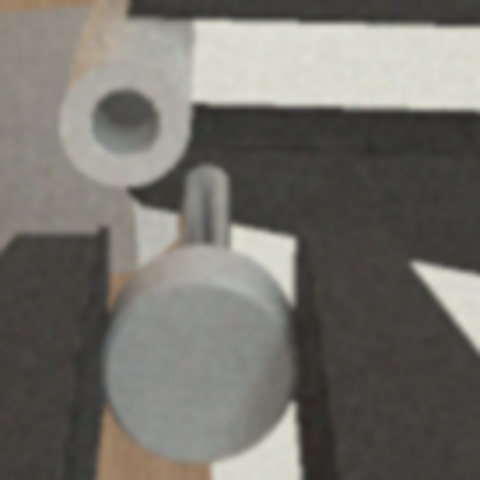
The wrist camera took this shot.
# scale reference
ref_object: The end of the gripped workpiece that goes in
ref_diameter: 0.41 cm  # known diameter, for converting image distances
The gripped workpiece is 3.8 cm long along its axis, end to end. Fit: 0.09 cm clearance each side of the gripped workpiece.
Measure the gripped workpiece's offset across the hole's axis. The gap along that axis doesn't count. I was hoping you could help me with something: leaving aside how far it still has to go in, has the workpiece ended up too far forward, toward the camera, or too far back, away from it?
back
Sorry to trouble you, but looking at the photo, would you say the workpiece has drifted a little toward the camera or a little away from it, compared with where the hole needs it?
away
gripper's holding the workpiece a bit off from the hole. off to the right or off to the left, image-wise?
to the right
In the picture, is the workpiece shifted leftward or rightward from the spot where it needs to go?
It's shifted rightward.
